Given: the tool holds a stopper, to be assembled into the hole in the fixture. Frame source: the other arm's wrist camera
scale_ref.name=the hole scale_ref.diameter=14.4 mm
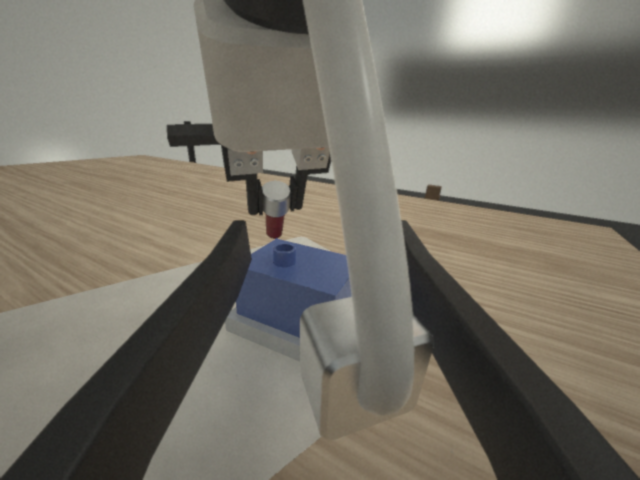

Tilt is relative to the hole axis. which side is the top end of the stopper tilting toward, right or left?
right
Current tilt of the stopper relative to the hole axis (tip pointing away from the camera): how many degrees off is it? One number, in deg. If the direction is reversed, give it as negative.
31
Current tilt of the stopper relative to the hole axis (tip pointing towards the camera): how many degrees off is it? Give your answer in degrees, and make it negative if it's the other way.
-31
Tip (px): (274, 232)
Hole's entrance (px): (284, 247)
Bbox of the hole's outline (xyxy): [275, 244, 293, 251]
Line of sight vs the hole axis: 65°
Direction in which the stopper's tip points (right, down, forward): [-0.16, 0.58, 0.80]
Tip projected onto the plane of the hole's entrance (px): (274, 248)
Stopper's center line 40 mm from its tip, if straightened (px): (272, 180)
